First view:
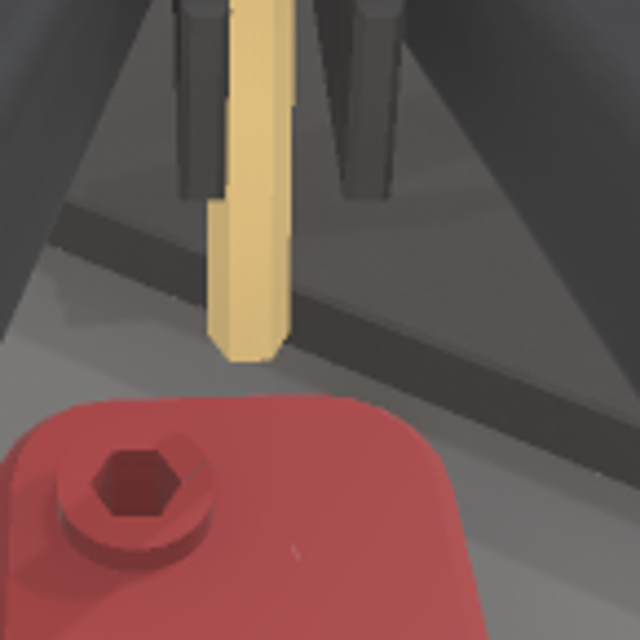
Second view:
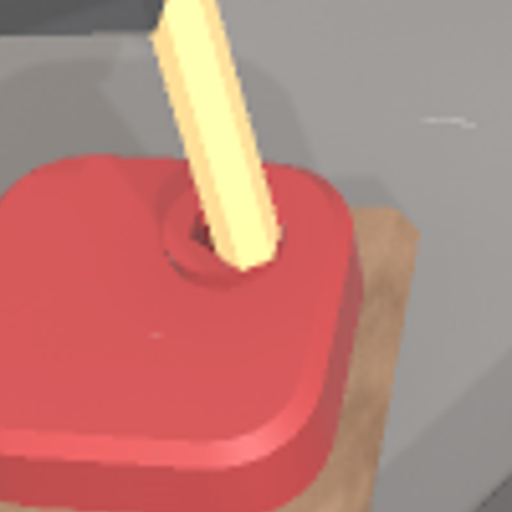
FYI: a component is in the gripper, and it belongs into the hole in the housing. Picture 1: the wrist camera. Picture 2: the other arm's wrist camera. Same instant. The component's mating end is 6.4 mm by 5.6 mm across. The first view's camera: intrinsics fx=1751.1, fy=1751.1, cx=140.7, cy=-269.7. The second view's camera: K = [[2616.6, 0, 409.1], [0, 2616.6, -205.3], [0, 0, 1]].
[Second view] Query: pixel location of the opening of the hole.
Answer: (223, 224)

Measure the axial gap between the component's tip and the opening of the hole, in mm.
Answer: 9 mm

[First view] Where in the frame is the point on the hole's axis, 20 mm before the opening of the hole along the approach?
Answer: (135, 287)

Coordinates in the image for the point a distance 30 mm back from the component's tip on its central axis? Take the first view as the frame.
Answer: (249, 33)

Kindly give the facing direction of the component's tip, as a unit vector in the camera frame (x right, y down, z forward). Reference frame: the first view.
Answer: [0.03, 0.89, 0.46]

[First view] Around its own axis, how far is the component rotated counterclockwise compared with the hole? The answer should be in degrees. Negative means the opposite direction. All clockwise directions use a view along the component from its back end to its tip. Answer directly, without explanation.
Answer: -1.8

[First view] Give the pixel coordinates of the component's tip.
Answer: (248, 337)

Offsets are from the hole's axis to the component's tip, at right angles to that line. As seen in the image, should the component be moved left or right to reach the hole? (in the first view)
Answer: Left

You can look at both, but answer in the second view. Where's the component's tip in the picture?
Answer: (249, 246)

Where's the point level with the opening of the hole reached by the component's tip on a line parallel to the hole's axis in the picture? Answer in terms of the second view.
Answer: (263, 301)

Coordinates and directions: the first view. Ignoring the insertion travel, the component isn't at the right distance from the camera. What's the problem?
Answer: It's too far from the camera.

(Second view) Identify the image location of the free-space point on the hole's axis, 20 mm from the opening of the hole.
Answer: (190, 97)

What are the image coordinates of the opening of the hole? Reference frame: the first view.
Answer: (135, 482)

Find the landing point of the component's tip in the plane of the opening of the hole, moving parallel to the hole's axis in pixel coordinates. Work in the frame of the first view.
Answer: (245, 420)

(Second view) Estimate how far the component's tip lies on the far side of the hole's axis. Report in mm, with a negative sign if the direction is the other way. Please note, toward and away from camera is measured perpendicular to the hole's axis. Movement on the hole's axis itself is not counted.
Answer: -11

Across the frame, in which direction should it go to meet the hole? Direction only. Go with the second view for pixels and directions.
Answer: left

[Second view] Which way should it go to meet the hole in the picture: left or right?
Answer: Left
